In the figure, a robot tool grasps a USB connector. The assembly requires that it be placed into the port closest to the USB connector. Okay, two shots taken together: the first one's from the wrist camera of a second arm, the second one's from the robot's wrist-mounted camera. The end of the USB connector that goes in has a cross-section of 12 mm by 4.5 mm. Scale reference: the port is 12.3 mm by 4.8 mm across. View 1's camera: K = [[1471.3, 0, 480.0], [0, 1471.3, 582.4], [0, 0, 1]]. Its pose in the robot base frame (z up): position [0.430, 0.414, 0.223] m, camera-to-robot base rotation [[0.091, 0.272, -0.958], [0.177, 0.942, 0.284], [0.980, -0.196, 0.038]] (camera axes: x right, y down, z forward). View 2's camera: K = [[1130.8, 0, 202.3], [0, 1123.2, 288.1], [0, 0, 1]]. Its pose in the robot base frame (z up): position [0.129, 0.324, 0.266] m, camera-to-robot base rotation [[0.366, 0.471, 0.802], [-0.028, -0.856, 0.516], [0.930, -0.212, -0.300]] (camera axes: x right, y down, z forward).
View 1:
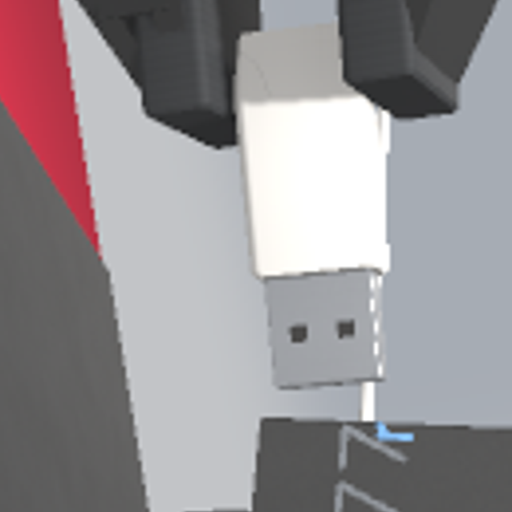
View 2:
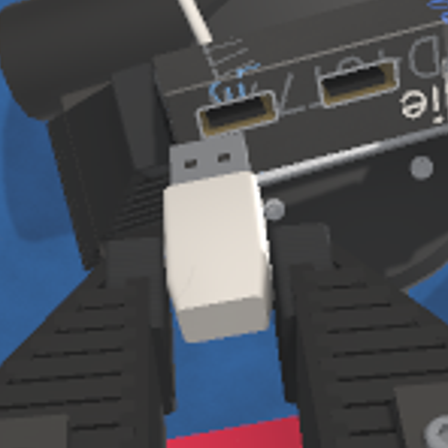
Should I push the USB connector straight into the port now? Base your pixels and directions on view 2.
Not yet. Swing the USB connector's tail end 9 deg right and 11 deg to the near side, pivoting on its tip. Move the USB connector 6 mm right and 1 mm to the near side. Then guide it straight in.
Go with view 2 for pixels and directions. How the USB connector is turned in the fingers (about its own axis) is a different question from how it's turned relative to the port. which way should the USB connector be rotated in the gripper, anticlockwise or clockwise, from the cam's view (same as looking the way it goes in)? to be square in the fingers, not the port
clockwise
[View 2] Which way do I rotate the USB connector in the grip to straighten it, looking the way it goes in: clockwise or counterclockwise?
clockwise
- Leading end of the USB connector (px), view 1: (331, 384)
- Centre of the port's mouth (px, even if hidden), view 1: (384, 446)
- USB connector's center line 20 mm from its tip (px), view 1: (314, 203)
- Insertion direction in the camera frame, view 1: [-0.07, 0.99, -0.12]
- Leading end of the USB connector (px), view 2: (208, 149)
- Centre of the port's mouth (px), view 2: (237, 114)
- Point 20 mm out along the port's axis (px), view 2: (259, 166)
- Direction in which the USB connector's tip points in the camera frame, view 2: [-0.05, -0.71, 0.70]
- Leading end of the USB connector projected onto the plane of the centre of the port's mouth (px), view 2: (203, 133)
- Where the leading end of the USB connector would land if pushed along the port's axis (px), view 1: (326, 440)
